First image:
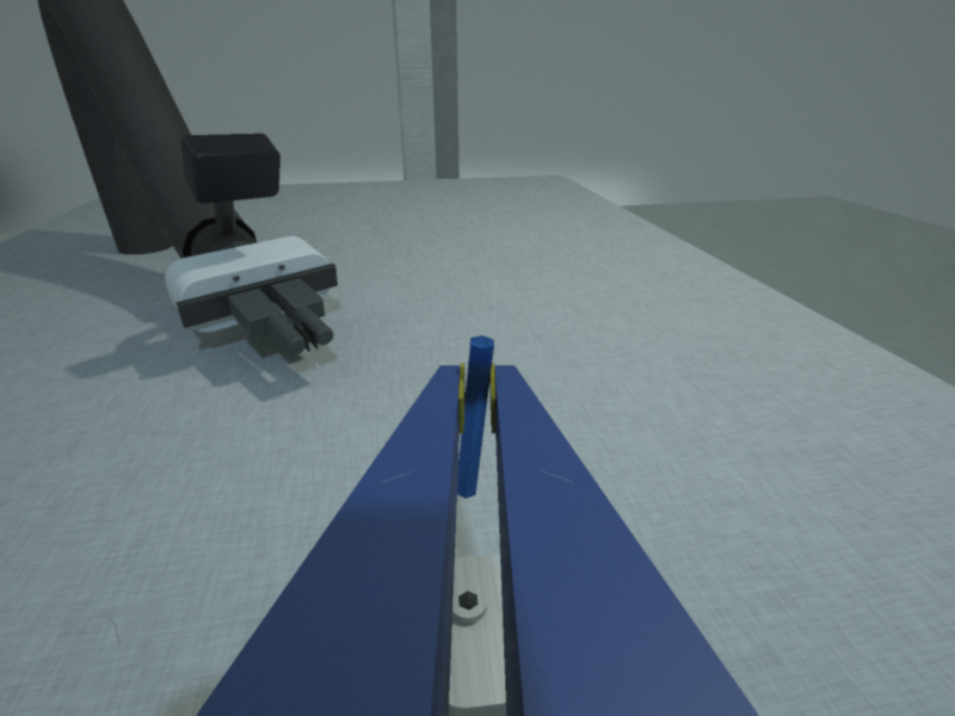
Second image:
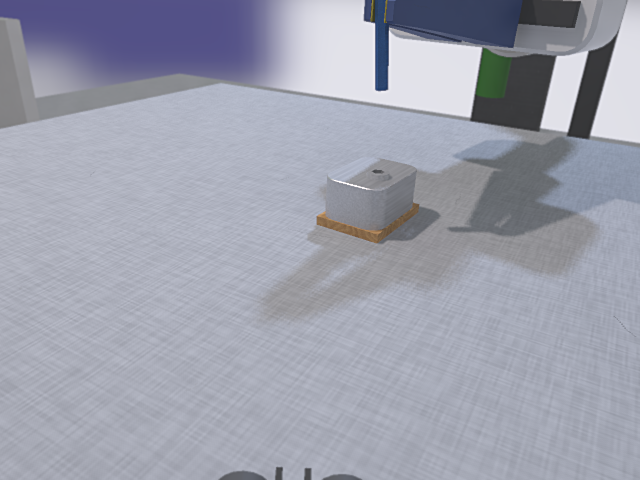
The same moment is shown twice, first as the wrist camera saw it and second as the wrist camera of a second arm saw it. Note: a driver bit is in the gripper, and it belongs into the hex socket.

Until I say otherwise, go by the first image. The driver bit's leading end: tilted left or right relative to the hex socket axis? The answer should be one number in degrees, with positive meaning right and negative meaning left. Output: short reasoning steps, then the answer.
Leading end at [465, 491]
50 mm back along its center line: [481, 350]
If it were straight, that would be at [463, 350]
The difference has a component of 17.7 px right
At about 3.78 px/mm, that's 17.7 / 3.78 = 4.7 mm
Its tail end leans asin(4.7 / 50) = 5° that way, so its leading end points left
=> -5

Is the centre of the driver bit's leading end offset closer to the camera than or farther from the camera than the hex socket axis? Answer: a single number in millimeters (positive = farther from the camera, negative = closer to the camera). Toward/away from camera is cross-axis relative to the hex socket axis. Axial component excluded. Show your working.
The first image: leading end at [465, 491], hex socket at [468, 600]
The second image: leading end at [381, 90], hex socket at [378, 171]
Let g be the gap along the axis, d the offset away from the first image's camera, and s the offset to the right in the first image
s ≈ -0.3 mm
In the first image it looks 30.7 mm out along the axis: 0.58 g + 0.82 d = 30.7
In the second image it looks 42.6 mm out along the axis: 0.95 g - 0.27 d + 0.16 s = 42.6
Solving: g = 46.2 mm, d = 4.7 mm
=> +4.7

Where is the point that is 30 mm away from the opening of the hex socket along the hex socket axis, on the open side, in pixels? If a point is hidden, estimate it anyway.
[467, 540]

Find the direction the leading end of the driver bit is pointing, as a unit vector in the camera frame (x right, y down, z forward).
[-0.09, 0.87, 0.48]

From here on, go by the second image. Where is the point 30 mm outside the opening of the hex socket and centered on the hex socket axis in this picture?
[383, 119]

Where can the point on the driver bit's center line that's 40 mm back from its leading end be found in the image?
[382, 7]

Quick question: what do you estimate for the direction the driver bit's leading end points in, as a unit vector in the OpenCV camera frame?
[0.04, 0.92, 0.40]

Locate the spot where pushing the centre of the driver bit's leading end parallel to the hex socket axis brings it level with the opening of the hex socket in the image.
[374, 173]

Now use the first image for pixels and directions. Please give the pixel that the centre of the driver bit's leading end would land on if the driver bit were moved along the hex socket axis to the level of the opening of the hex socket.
[467, 588]

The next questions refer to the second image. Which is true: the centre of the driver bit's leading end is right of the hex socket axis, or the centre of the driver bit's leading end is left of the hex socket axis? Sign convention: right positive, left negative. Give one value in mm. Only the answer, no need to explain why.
-2.2
